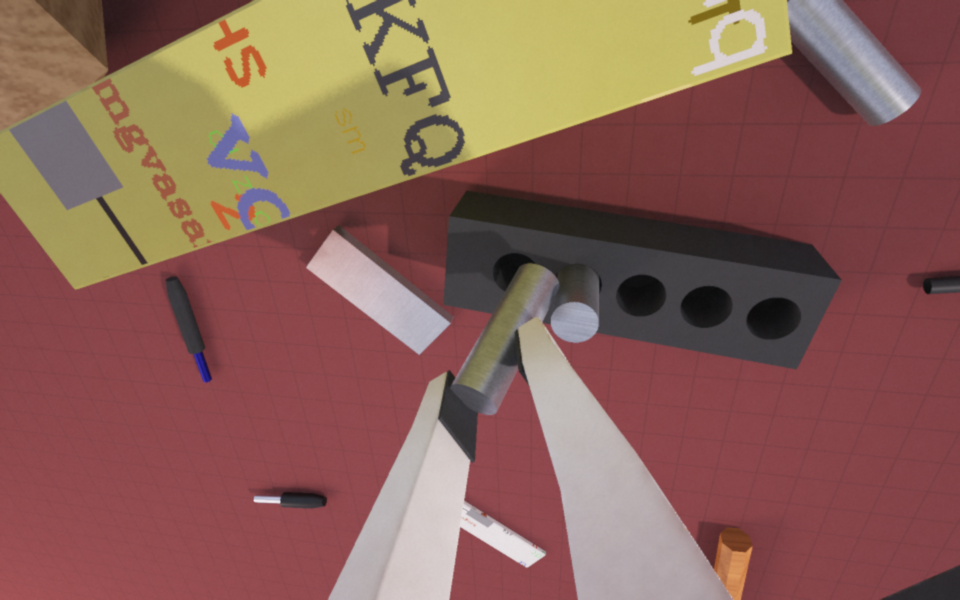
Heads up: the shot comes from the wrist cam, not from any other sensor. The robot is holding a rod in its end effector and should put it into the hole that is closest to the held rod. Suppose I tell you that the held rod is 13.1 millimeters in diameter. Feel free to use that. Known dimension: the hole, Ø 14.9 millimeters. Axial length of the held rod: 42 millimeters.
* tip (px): (538, 279)
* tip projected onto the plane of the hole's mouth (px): (541, 262)
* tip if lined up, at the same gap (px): (510, 292)
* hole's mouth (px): (515, 274)
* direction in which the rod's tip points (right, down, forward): [0.44, -0.73, 0.52]
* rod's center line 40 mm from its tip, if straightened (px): (520, 360)
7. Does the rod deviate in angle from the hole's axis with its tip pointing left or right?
right
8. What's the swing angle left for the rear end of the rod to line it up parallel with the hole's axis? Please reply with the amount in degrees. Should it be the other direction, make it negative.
-12
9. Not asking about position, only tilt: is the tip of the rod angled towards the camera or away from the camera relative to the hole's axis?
towards
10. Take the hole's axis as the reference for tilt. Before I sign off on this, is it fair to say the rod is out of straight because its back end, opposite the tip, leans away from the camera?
Yes
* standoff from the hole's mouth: 1.19 cm
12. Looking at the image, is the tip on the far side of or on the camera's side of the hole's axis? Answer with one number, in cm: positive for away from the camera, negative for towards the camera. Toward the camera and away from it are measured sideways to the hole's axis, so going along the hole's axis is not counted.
-0.64
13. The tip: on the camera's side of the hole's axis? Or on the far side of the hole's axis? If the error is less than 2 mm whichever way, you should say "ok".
camera's side
